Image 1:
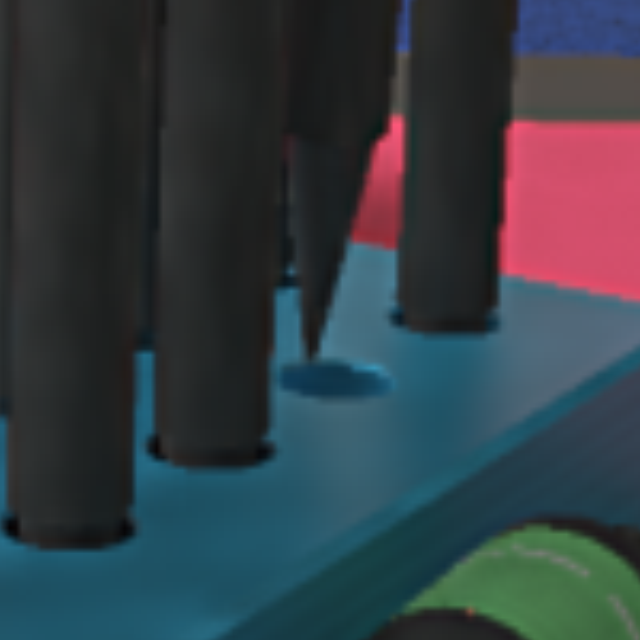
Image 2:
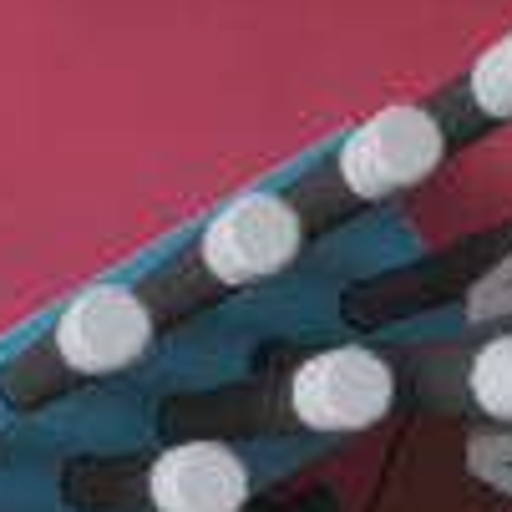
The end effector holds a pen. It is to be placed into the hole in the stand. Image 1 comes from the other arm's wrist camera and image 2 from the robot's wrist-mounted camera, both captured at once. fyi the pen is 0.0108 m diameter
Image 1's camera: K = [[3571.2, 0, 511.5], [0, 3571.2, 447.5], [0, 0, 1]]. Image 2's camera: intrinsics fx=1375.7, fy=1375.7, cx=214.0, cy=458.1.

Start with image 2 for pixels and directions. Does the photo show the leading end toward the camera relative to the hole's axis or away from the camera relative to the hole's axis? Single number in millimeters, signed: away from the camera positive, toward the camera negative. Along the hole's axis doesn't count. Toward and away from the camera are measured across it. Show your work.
Image 2: leading end at (261, 370), hole at (276, 363)
Image 1: leading end at (309, 360), hole at (335, 379)
Let g be the gap along the axis, d the offset away from image 2's camera, and s the offset downward in image 2
s ≈ 0.6 mm
In image 2 it looks -3.3 mm out along the axis: 0.29 g + 0.96 d = -3.3
In image 1 it looks 1.7 mm out along the axis: 0.95 g + 0.24 d - 0.22 s = 1.7
Solving: g = 3.0 mm, d = -4.4 mm
Answer: -4.4
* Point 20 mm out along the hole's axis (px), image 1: (344, 182)
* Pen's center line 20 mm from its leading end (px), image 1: (328, 165)
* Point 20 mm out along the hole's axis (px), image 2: (303, 354)
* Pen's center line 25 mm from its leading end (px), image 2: (296, 371)
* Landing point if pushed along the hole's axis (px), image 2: (257, 371)
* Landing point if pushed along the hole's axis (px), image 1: (308, 390)
